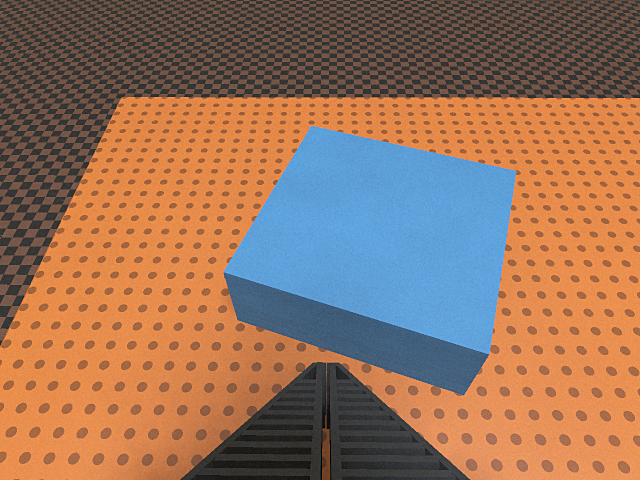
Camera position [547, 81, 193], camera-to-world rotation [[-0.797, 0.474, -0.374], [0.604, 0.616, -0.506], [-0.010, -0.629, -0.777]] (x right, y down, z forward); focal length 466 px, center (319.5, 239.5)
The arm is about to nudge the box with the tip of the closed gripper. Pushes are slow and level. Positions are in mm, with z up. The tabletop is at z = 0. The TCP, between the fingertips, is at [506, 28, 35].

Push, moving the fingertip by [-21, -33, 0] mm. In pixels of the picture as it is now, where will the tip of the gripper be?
[317, 279]

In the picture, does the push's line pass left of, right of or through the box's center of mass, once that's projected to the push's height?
Left of it

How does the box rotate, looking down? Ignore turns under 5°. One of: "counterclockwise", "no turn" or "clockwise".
clockwise
